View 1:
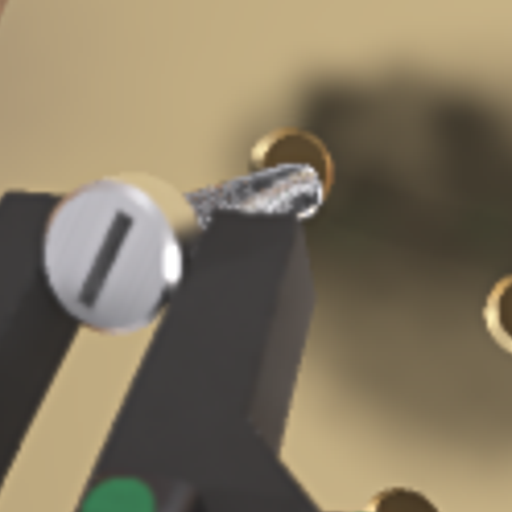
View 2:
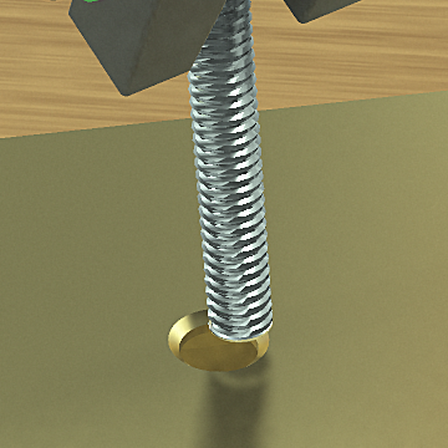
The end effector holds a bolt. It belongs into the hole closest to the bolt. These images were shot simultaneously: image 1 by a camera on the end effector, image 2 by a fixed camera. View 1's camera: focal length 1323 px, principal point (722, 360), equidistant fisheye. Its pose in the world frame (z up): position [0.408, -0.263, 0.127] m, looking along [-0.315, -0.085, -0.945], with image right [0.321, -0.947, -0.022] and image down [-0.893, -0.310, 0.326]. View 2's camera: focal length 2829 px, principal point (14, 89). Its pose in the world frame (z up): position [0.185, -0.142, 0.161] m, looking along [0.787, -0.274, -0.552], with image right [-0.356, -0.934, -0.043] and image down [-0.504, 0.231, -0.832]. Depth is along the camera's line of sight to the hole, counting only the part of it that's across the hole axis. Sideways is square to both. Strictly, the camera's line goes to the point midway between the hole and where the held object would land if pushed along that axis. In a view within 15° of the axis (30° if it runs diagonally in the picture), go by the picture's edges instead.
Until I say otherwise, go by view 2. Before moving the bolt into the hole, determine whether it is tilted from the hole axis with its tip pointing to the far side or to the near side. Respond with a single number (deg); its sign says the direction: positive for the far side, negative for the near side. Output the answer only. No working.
-4
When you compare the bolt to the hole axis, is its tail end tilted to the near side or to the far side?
far side
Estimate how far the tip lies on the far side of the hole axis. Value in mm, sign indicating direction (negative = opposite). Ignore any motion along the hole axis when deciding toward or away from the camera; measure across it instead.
-0.4
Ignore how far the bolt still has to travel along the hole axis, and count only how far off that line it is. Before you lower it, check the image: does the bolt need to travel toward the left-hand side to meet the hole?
Yes
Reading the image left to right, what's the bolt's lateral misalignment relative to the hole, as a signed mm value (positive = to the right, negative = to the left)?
+2.0 mm
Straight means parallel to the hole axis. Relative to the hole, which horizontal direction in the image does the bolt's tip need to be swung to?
Left
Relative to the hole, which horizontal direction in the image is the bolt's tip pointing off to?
Right
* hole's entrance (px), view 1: (291, 171)
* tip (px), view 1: (296, 190)
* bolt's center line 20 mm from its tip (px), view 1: (222, 217)
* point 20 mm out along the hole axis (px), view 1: (218, 214)
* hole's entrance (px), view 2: (218, 339)
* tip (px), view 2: (241, 325)
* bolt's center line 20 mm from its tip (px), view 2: (226, 137)
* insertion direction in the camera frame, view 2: [0.04, 0.83, 0.55]
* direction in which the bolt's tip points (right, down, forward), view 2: [0.10, 0.87, 0.49]
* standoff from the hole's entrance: 2.0 mm
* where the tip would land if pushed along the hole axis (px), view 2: (241, 342)
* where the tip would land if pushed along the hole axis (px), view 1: (302, 186)
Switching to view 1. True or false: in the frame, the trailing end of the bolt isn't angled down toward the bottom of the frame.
True
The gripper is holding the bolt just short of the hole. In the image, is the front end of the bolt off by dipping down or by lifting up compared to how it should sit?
down
